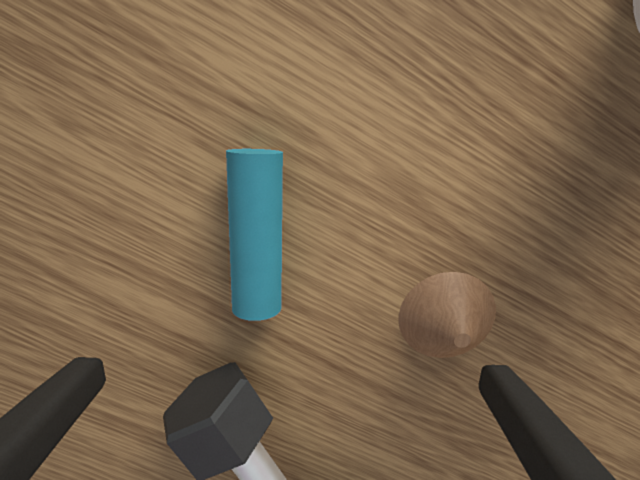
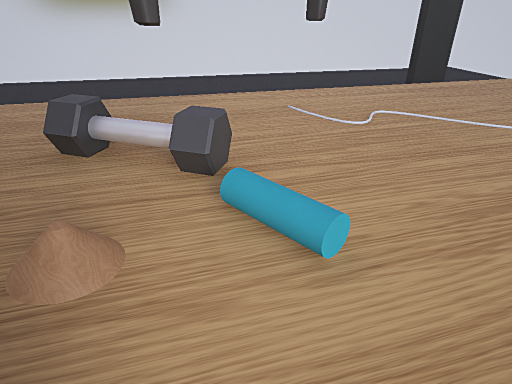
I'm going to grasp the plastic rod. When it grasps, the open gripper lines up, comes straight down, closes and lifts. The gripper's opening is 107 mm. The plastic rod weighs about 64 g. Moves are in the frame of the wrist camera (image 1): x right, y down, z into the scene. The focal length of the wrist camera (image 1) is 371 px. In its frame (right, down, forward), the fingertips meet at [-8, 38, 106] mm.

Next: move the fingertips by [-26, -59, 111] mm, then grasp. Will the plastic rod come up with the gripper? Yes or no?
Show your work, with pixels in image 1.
Open fingertips: [169, 203] and [353, 207]
Their height above the table: 12 mm
Way in: clear.
The fingers overlap it by 19 mm from their tips.
Width at the pads: 30 mm
Once gripped, the pads press on it head-on.
Weight: about 64 g
Center of mass: [255, 235], 18 mm horizontally from the middle of where it's gripped
The pads can hold that.
Answer: Yes
